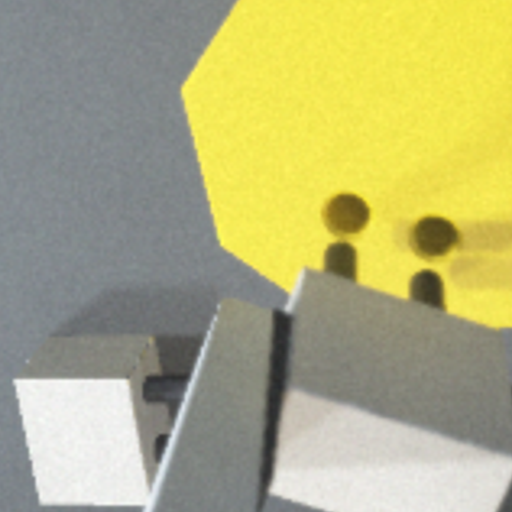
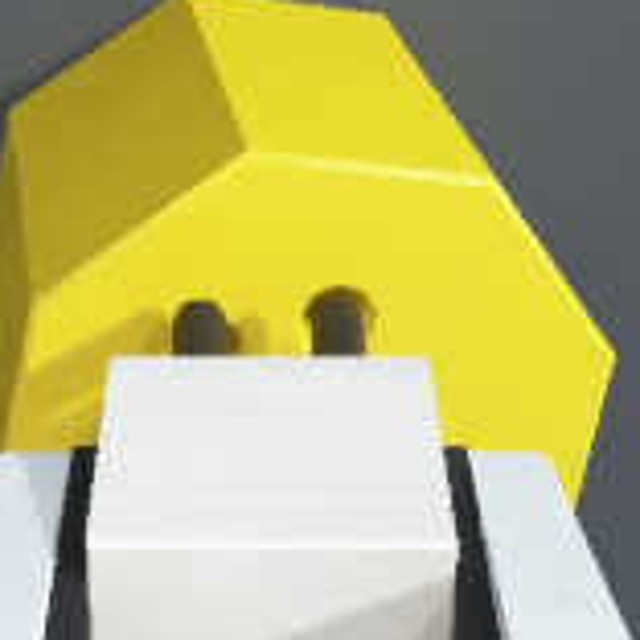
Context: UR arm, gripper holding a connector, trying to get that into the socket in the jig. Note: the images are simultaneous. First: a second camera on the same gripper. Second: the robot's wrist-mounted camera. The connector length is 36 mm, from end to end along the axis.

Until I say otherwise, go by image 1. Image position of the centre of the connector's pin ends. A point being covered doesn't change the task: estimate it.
[383, 270]
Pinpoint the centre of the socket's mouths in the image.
[391, 227]
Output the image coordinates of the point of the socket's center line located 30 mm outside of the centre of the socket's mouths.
[344, 362]
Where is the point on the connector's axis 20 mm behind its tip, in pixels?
[384, 370]
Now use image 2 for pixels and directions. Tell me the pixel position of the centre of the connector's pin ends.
[268, 322]
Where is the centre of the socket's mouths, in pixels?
[272, 339]
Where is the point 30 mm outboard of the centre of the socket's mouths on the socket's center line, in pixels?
[350, 560]
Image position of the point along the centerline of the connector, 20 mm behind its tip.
[269, 471]
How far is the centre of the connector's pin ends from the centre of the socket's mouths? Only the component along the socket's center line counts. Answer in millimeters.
4 mm
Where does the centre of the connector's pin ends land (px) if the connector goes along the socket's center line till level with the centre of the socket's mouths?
[260, 299]
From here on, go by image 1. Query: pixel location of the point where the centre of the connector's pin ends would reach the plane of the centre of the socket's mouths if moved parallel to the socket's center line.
[388, 255]
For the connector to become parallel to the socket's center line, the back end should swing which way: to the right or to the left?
Left
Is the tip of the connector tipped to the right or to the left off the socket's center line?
Left
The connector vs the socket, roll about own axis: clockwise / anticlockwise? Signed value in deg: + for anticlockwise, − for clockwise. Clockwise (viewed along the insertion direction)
-10
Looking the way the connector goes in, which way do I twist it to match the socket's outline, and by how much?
Counterclockwise, 10°
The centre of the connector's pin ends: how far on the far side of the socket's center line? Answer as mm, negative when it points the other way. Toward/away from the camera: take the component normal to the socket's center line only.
4
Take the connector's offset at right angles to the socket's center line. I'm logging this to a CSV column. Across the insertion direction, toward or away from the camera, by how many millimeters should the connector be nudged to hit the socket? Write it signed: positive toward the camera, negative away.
4
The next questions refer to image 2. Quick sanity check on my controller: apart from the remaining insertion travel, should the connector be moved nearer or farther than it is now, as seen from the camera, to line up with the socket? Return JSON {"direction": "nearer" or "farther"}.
{"direction": "farther"}
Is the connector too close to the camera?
Yes.
